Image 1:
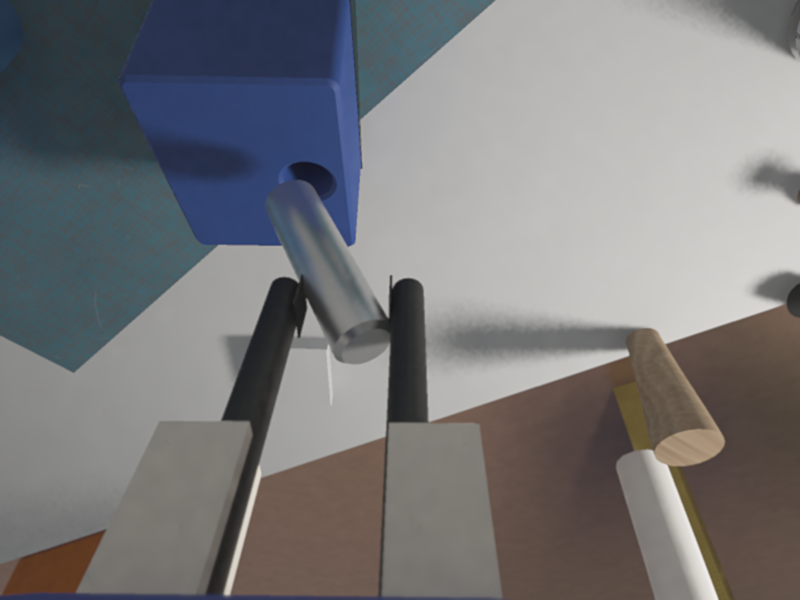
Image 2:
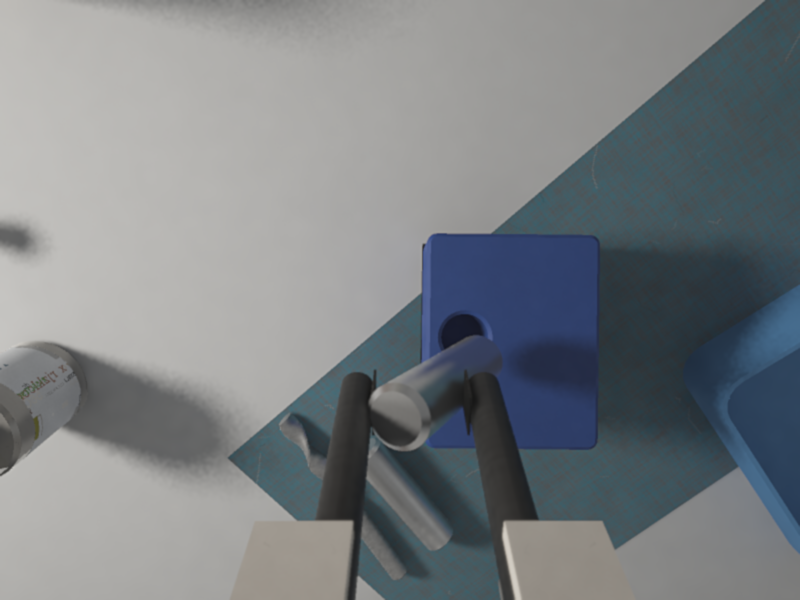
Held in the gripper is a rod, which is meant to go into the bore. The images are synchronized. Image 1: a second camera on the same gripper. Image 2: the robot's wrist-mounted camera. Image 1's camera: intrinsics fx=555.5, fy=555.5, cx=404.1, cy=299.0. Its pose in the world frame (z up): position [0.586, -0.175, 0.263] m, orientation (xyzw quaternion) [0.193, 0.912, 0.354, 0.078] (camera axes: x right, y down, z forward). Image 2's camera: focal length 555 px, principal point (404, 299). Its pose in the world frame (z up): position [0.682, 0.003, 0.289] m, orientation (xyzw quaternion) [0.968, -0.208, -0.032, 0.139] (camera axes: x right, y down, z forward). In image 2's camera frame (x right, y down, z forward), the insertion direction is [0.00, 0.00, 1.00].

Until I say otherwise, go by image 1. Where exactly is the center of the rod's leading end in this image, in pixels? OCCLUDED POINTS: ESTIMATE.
(289, 199)
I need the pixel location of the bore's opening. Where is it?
(307, 182)
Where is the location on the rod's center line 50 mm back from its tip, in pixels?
(336, 289)
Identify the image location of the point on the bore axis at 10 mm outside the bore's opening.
(305, 201)
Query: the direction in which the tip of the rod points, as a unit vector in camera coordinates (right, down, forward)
[-0.43, -0.70, 0.57]
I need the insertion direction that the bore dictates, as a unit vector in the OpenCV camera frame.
[0.01, -0.85, 0.52]
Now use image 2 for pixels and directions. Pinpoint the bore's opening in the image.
(465, 337)
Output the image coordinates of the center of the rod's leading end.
(479, 359)
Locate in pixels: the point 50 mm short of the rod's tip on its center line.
(430, 393)
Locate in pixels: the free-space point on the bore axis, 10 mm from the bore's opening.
(467, 339)
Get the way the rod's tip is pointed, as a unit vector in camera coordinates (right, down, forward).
[0.44, -0.13, 0.89]
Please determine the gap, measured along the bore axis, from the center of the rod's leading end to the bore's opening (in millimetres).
16 mm
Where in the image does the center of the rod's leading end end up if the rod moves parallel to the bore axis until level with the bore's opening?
(474, 355)
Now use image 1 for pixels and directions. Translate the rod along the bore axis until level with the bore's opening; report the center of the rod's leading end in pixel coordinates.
(294, 169)
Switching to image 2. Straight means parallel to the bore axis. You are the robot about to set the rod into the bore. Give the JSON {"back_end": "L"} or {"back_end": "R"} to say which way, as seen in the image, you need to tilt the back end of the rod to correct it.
{"back_end": "R"}
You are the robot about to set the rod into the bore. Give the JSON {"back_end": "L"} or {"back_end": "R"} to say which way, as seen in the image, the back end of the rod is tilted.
{"back_end": "L"}
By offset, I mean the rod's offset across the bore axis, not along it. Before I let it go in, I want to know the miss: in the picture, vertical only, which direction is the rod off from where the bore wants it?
Down
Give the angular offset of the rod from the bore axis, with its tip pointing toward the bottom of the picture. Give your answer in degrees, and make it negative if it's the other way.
-7
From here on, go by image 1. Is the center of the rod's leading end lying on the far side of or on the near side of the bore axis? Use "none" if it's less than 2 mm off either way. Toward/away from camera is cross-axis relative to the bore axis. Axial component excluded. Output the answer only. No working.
near side
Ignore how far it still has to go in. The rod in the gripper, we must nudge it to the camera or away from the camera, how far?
Away from the camera, 6 mm.
